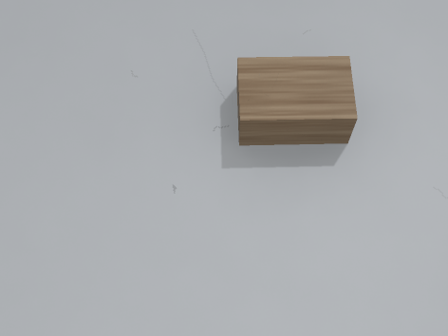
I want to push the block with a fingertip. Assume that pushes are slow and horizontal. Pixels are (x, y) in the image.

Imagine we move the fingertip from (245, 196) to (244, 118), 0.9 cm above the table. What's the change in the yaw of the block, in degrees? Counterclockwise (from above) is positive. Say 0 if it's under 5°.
-28
